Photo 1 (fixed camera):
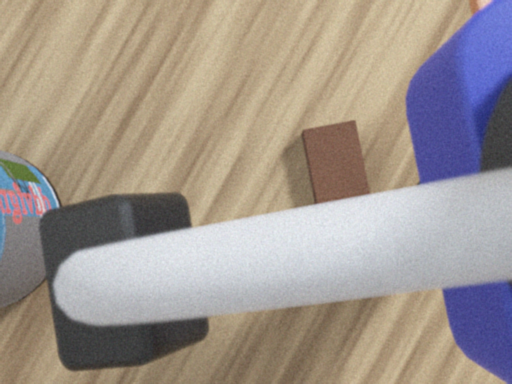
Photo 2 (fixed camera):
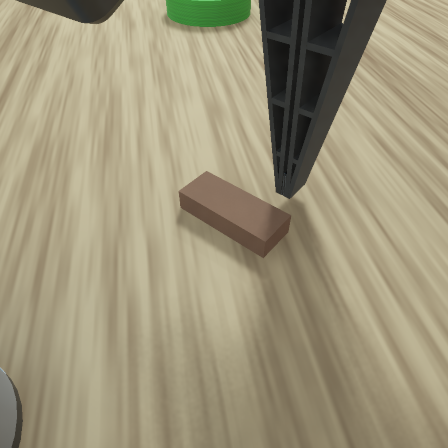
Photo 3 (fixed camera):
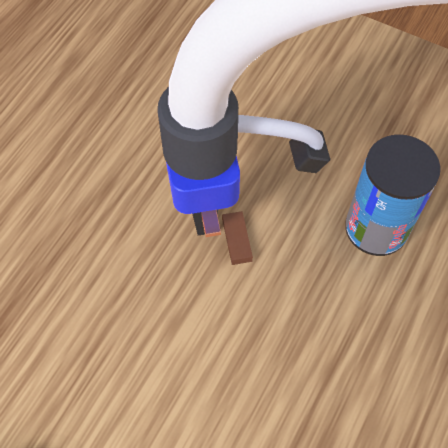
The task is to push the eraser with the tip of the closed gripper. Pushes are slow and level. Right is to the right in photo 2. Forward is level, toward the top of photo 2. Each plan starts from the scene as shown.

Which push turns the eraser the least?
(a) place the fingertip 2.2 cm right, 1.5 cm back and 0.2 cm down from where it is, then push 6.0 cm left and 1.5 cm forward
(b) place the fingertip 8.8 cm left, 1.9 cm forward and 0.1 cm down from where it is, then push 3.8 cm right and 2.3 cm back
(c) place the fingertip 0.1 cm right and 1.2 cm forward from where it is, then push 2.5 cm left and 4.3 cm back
(b)
